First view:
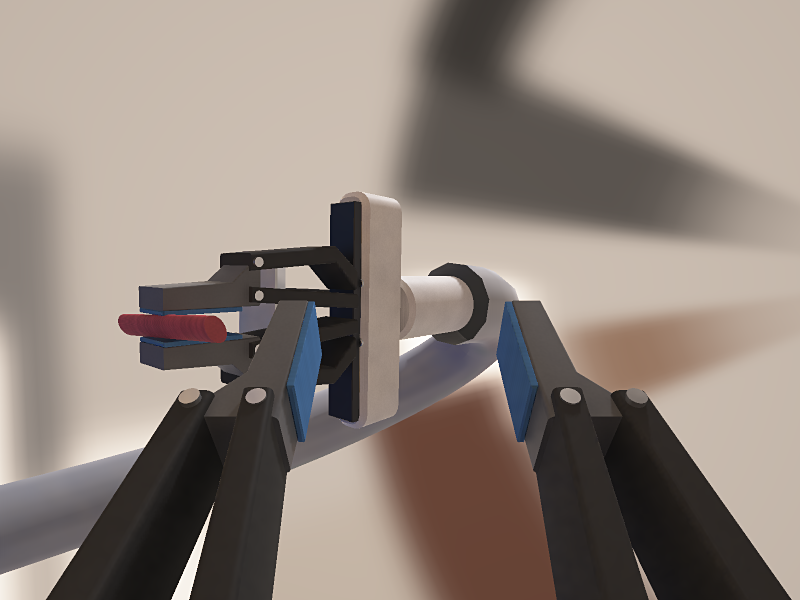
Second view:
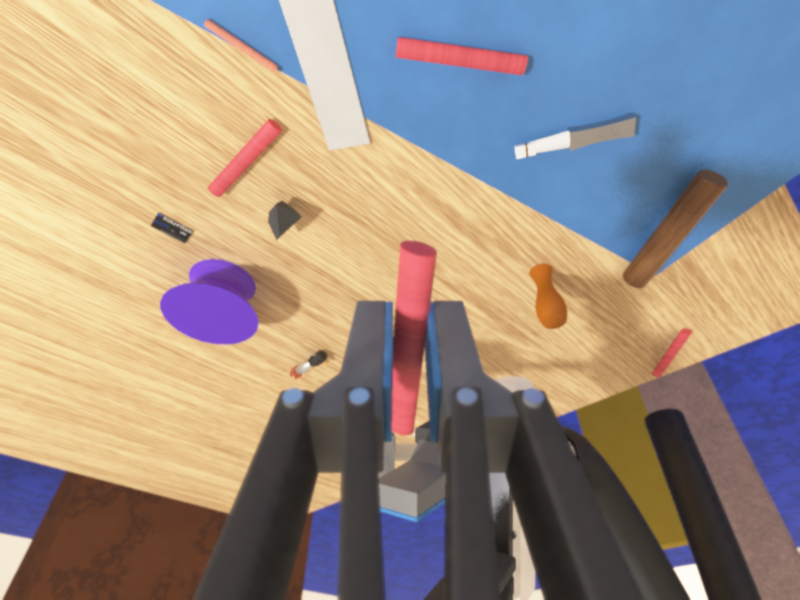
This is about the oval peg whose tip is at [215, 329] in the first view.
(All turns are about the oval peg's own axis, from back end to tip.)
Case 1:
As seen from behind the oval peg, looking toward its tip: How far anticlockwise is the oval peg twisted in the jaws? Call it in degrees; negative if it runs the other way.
-31.8
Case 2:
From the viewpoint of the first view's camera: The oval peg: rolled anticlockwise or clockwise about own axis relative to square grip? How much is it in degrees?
31.8° anticlockwise
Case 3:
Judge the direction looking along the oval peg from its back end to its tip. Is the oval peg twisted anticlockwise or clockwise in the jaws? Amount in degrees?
31.8° clockwise
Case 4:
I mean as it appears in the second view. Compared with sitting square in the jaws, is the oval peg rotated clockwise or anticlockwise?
Clockwise
